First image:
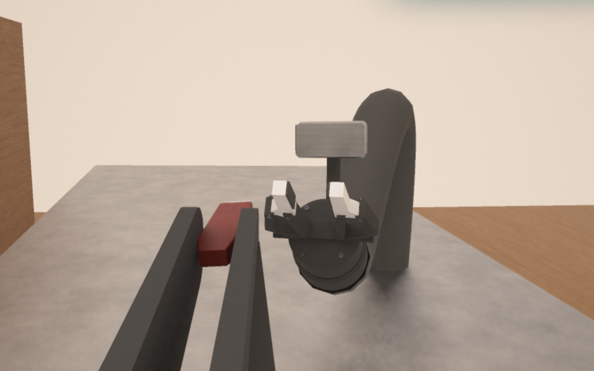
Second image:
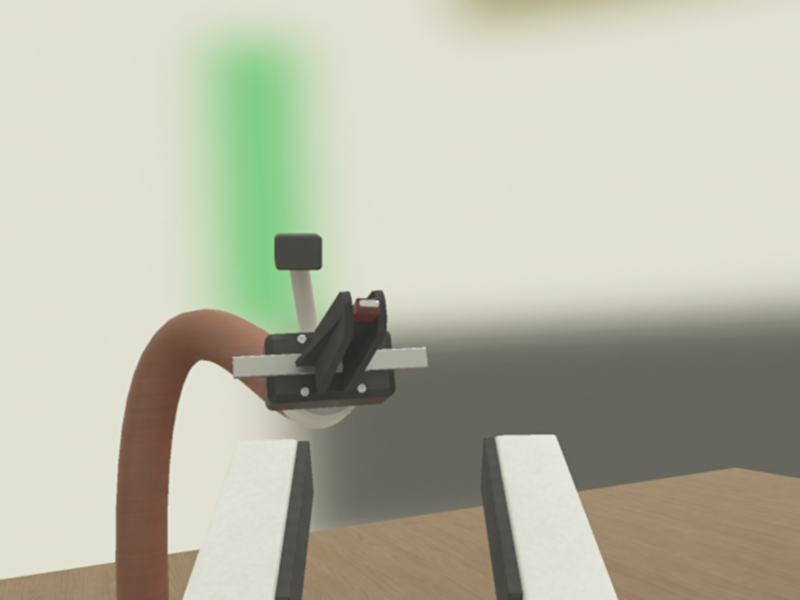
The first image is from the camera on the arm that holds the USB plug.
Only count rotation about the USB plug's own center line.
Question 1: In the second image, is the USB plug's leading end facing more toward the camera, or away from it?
toward

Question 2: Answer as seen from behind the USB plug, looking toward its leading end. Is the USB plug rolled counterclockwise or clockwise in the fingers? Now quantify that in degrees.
counterclockwise, 6 degrees

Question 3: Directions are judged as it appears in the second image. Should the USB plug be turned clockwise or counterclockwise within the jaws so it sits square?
counterclockwise
